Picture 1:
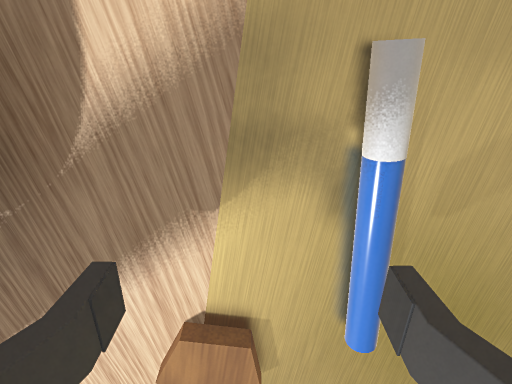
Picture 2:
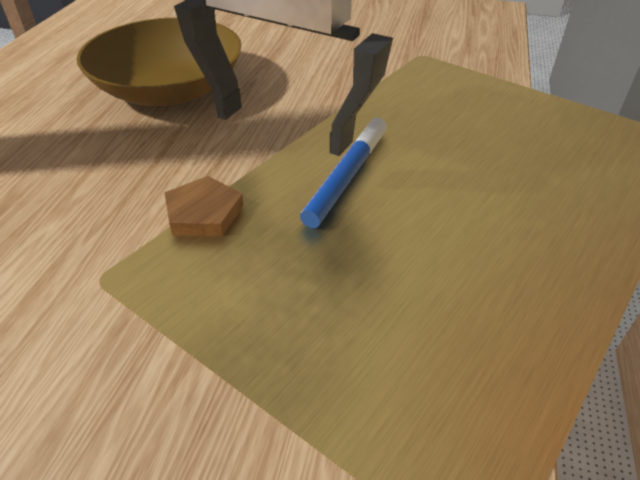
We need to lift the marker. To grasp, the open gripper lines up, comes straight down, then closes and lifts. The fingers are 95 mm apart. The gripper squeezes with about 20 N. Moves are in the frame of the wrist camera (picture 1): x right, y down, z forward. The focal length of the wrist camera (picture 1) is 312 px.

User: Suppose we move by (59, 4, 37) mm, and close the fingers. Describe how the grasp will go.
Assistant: It's held firmly, and lifts cleanly.

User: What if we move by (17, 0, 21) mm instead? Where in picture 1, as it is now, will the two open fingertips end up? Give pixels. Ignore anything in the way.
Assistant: (181, 272) and (401, 275)

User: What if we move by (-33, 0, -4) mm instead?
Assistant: (22, 290) and (294, 294)

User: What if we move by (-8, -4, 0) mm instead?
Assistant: (98, 276) and (359, 279)
